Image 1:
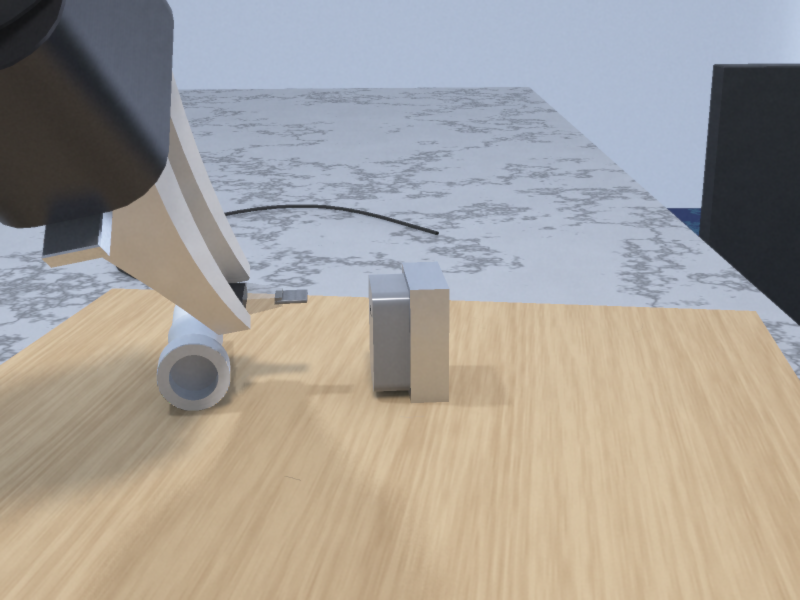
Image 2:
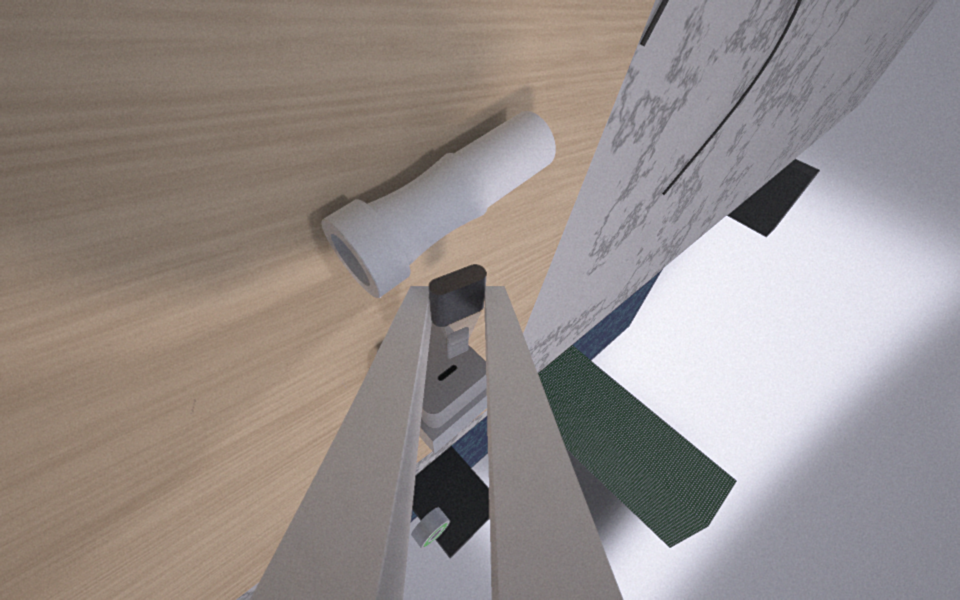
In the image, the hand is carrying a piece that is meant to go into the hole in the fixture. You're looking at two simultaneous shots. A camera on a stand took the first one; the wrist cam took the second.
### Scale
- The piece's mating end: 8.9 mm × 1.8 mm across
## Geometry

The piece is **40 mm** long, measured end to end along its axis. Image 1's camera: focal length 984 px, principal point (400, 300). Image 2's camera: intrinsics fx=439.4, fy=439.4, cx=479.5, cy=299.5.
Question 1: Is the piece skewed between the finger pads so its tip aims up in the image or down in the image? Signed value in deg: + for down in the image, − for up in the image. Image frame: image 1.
2

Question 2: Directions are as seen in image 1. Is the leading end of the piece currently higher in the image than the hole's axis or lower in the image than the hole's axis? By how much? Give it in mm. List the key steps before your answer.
Tip at (307, 296), hole at (370, 310)
Gap along the axis ≈ 25.1 mm
Pushed straight in, it lands at (370, 294)
Its miss has a component of 16.2 px up in the image
Scale that way ≈ 2.49 px/mm
Offset = 16.2 / 2.49 = 6.5 mm
So: 6.5 mm higher

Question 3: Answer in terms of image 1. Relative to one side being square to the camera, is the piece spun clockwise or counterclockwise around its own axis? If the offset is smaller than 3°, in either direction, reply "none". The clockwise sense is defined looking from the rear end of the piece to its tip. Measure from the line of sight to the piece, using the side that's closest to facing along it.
Clockwise

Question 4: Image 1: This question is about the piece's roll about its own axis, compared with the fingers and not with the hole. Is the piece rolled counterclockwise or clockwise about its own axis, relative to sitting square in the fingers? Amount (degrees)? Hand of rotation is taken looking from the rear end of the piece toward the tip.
30° counterclockwise

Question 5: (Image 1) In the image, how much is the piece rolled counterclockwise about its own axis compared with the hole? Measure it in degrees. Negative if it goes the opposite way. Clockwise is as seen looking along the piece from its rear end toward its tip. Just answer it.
-13

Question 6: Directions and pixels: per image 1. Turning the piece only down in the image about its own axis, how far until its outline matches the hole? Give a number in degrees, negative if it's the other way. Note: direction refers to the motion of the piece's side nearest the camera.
-13

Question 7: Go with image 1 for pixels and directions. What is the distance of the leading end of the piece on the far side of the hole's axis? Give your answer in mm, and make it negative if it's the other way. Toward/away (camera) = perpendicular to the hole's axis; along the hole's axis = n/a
-2.3

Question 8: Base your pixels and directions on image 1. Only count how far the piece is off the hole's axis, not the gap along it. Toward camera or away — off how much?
2.3 mm toward the camera.
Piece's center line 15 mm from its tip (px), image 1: (269, 297)
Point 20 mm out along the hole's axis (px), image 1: (320, 311)
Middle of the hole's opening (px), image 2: (447, 372)
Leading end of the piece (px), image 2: (457, 352)
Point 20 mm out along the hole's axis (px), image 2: (446, 347)
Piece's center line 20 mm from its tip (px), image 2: (457, 320)
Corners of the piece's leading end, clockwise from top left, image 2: (446, 355), (466, 346), (468, 350), (448, 359)
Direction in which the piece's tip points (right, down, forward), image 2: [-0.04, 0.65, 0.76]
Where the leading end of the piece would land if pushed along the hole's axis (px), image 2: (457, 384)

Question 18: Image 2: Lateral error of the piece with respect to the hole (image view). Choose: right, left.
Right

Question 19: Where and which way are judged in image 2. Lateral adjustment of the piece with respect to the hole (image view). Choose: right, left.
Left

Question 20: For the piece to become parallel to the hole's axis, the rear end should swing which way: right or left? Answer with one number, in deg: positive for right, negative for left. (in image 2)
-1
